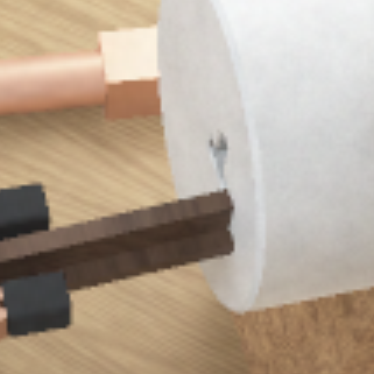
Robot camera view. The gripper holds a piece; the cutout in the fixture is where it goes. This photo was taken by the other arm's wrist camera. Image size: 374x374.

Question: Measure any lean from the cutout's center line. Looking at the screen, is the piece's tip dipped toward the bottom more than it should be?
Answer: No

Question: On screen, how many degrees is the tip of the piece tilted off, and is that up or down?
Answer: 2°, up

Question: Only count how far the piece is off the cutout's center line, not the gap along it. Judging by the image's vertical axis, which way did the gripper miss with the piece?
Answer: Down

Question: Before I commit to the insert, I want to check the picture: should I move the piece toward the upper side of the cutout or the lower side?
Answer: Move it toward the upper side in the picture.
